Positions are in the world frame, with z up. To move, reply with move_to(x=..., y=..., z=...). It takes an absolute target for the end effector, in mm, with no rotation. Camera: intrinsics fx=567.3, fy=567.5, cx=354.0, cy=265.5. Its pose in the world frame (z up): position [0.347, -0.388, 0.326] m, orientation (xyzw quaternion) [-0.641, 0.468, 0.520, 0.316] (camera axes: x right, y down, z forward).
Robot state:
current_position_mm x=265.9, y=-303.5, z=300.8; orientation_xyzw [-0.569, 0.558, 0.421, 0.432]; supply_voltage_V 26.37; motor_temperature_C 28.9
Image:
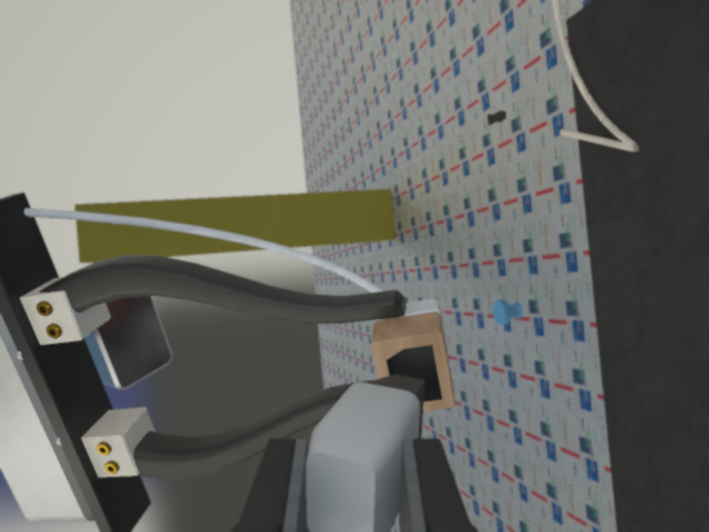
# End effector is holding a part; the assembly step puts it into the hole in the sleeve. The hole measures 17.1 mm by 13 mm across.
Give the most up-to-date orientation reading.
[-0.569, 0.558, 0.421, 0.432]
